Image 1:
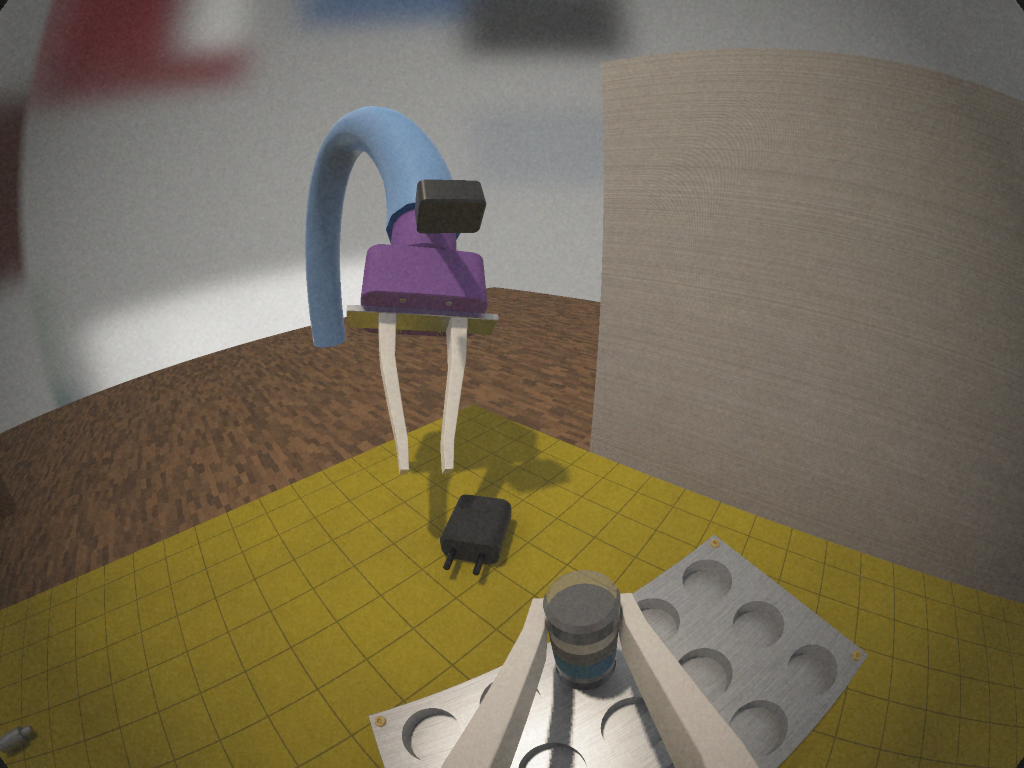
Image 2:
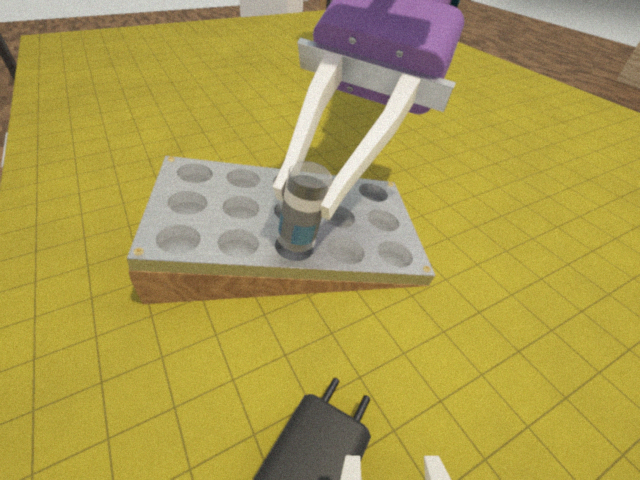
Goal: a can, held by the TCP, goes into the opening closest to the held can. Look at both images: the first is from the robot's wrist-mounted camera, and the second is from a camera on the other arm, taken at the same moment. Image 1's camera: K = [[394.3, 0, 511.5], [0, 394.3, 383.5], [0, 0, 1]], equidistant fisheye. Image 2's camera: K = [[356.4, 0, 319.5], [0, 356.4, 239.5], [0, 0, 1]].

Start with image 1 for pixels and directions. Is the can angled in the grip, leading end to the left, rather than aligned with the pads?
no

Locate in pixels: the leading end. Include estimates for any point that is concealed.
[585, 658]

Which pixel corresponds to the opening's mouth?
[585, 663]

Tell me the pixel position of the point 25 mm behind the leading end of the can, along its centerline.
[584, 636]

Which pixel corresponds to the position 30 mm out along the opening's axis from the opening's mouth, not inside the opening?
[584, 637]

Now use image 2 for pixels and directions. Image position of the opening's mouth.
[294, 246]

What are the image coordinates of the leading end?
[295, 240]

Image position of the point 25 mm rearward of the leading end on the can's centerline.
[301, 212]

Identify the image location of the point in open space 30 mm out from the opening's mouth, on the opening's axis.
[301, 214]

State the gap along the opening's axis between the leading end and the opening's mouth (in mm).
6.3

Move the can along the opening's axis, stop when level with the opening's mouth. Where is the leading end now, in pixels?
[294, 246]

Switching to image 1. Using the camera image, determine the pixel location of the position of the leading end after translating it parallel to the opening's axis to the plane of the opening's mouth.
[585, 663]

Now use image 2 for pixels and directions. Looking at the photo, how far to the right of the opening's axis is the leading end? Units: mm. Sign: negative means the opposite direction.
0.0
